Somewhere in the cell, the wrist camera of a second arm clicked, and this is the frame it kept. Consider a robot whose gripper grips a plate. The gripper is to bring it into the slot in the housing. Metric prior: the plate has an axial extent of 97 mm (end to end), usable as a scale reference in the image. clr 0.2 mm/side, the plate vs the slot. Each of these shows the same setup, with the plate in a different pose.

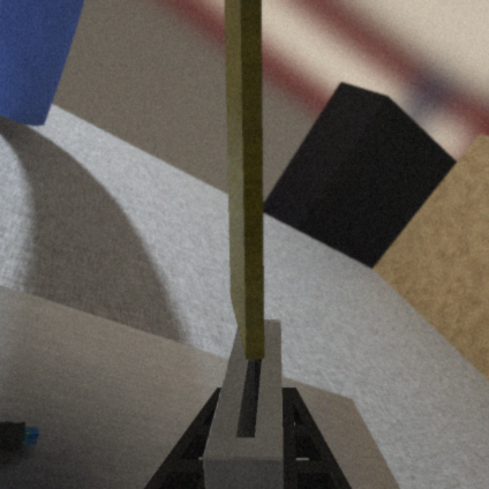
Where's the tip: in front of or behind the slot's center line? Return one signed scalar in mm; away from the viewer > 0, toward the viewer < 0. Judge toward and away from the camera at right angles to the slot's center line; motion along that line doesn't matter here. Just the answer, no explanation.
-2
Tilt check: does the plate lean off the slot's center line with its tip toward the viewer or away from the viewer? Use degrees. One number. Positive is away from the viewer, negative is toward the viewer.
-7
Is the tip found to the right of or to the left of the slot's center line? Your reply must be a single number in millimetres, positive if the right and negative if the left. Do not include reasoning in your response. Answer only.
-3
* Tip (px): (242,320)
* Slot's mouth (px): (254,366)
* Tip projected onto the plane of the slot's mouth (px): (244,369)
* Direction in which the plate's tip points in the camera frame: [0.01, 0.99, 0.14]
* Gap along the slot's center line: 14 mm

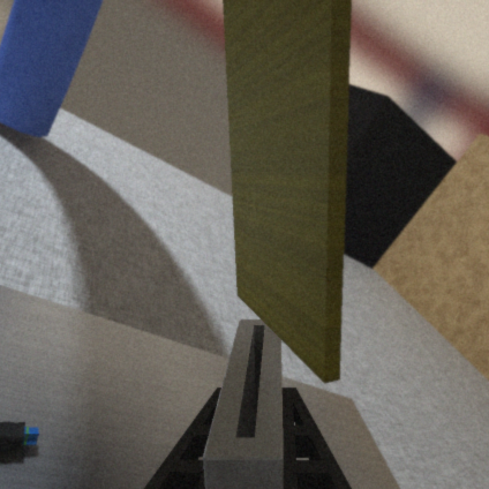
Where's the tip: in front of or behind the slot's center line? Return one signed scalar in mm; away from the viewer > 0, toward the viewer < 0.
-1
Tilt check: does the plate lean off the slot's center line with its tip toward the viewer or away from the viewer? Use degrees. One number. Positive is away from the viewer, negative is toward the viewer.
+1
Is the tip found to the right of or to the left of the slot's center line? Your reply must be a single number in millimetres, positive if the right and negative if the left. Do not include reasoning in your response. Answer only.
+6
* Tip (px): (275,327)
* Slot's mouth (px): (254,366)
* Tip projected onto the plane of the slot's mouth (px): (275,367)
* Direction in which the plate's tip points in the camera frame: [0.02, 0.96, 0.27]
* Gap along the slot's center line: 11 mm

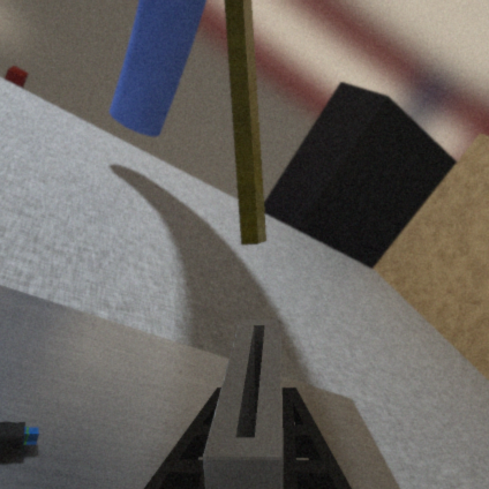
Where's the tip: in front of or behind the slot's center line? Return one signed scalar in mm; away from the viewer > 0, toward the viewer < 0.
+8
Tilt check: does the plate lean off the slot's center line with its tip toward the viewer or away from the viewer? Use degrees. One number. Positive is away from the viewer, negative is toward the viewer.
-9
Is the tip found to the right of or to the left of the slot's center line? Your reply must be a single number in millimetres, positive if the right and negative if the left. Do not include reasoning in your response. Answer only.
+1
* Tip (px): (257,242)
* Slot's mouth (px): (254,366)
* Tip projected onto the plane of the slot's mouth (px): (259,352)
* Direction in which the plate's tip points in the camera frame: [0.06, 0.99, 0.10]
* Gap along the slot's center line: 32 mm

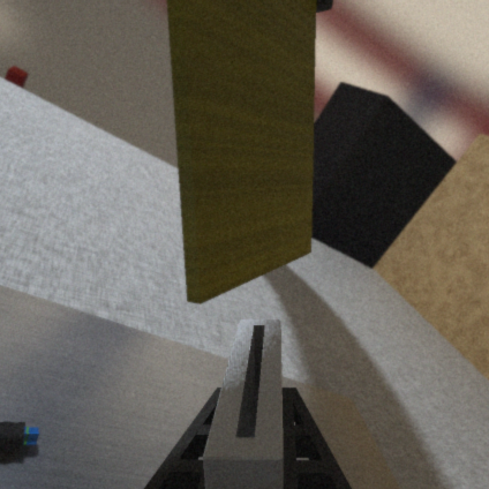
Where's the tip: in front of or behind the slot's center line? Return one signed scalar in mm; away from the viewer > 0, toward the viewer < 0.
+5
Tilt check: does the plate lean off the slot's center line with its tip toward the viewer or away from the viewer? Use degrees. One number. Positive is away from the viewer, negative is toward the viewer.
0
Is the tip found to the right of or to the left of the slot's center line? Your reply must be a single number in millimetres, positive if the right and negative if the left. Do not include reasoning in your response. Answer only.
+3
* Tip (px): (263,271)
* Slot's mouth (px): (254,366)
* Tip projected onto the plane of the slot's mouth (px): (264,357)
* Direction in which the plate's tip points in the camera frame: [0.01, 0.97, 0.26]
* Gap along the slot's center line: 24 mm
